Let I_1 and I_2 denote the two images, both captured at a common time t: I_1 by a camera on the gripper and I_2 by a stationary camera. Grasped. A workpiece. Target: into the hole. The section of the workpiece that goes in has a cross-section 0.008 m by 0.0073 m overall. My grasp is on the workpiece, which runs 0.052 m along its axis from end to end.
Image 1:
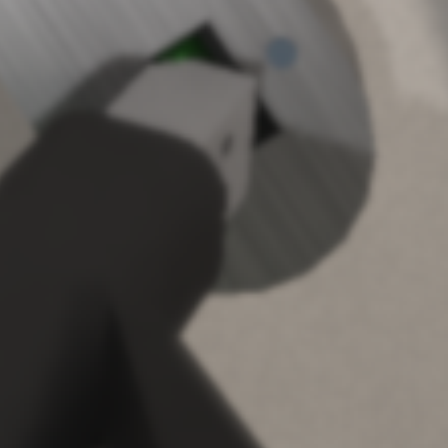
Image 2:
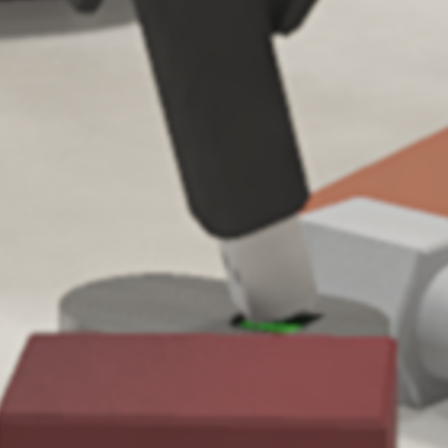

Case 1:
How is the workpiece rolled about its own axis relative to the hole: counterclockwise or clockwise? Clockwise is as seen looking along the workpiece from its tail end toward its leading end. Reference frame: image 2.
Clockwise
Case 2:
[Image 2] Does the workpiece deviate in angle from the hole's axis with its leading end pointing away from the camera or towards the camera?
Away
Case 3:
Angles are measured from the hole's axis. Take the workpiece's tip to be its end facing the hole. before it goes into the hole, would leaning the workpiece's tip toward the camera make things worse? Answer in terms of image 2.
no
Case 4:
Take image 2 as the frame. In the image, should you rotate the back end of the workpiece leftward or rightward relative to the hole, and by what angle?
Rightward, 12°
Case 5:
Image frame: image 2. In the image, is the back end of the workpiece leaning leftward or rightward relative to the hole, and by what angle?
Leftward, 12°
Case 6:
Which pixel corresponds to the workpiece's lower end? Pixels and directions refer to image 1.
(198, 118)
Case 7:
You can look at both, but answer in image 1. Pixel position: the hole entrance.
(196, 106)
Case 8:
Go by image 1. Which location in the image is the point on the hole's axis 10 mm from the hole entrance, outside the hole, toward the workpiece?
(193, 150)
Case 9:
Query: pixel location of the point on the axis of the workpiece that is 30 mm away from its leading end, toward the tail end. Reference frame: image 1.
(11, 351)
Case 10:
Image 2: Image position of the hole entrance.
(272, 319)
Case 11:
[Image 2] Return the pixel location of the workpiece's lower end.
(274, 300)
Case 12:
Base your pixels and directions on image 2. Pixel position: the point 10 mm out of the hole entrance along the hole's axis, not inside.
(271, 227)
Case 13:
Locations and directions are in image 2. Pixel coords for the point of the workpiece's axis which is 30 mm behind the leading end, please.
(213, 59)
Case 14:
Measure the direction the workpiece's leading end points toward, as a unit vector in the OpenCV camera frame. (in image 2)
[0.19, 0.85, 0.49]
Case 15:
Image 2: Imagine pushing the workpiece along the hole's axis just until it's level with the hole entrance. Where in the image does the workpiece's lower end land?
(274, 320)
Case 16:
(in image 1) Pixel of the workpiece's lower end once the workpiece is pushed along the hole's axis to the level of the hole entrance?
(199, 109)
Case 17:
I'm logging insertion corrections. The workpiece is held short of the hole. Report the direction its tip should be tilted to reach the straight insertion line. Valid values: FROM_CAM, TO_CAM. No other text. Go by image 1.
FROM_CAM
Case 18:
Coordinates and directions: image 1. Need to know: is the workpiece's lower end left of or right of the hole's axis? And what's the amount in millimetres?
0 mm
